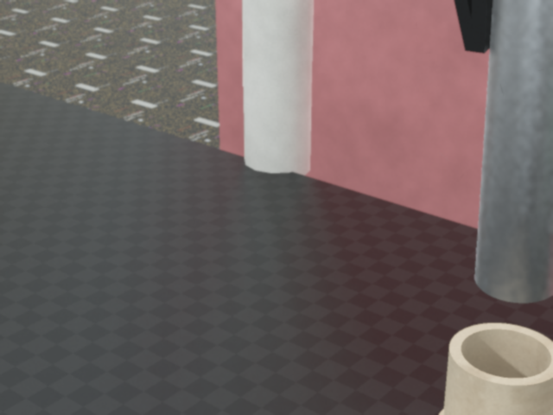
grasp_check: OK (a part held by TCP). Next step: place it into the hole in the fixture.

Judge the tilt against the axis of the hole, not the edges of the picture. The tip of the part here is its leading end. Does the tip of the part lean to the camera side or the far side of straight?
It leans to the far side, by 4.3°.

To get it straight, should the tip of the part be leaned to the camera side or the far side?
Lean it 4.3° to the camera side.

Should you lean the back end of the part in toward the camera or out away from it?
away

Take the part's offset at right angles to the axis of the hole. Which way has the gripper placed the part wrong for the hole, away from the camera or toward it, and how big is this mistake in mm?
Away from the camera, 3 mm.

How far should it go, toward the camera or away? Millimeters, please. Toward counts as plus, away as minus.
+3 mm

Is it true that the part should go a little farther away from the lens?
No
